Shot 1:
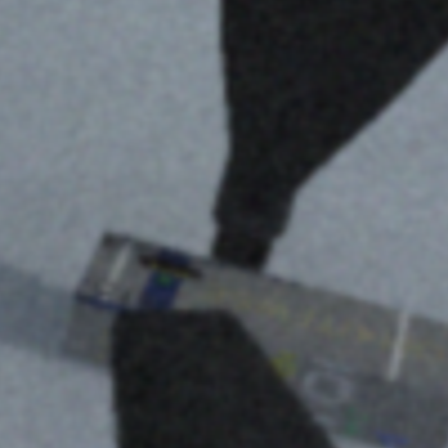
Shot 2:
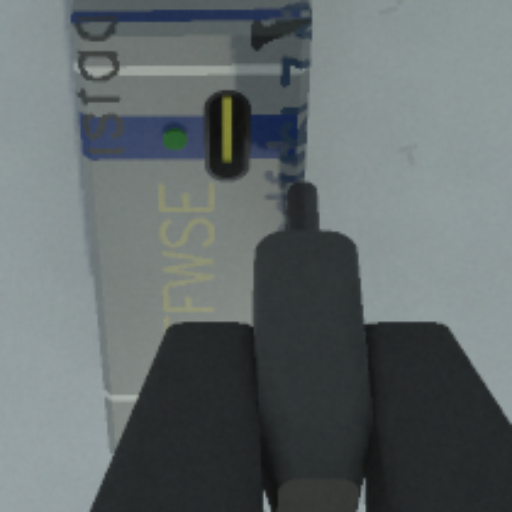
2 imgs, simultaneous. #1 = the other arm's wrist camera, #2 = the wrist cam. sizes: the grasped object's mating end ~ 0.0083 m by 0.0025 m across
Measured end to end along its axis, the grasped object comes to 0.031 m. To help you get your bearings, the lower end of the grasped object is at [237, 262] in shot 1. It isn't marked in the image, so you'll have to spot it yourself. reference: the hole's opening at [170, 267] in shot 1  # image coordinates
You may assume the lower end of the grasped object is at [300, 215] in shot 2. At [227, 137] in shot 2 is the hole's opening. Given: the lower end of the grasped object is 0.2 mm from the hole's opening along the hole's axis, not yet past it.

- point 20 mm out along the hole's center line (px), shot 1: [200, 144]
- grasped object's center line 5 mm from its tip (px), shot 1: [245, 233]
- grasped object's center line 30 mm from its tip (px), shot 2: [316, 500]
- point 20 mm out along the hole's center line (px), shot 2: [231, 312]
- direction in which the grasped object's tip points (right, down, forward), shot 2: [0.01, -0.72, 0.69]
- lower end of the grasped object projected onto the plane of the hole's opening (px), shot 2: [300, 213]
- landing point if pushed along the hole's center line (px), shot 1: [236, 263]

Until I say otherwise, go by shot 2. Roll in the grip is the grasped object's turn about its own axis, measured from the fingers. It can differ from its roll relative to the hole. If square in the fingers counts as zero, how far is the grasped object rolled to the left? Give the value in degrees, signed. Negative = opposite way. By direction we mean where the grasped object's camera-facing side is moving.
0

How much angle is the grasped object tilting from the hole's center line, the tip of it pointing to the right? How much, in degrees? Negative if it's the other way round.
+1

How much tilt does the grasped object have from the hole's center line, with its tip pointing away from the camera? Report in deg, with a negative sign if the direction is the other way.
-1

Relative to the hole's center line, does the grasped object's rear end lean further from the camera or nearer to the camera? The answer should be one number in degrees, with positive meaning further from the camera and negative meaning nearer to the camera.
+1

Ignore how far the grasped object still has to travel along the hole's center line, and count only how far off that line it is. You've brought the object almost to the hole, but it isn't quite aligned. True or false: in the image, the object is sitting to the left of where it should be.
False

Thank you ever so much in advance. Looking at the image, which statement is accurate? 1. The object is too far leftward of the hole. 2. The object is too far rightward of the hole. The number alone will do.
2

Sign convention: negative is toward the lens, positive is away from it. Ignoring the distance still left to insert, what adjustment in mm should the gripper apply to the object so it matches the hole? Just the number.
-9

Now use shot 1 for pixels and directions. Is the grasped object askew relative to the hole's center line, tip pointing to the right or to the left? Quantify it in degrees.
left, 1°
